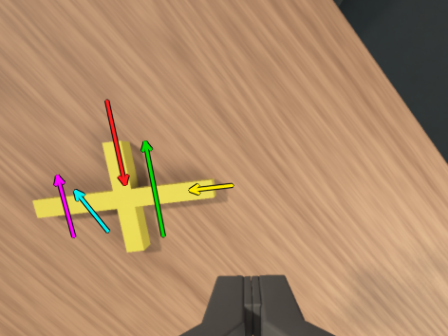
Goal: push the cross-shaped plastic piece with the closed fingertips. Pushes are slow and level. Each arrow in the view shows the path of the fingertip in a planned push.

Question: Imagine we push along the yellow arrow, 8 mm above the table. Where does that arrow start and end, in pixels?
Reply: From (232, 185) to (190, 190)

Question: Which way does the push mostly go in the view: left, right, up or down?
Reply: left

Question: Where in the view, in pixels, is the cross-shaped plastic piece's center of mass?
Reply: (128, 197)

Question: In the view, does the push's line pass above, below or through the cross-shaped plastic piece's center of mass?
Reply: Through it

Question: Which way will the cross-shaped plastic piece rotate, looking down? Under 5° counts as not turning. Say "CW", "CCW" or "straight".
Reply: straight
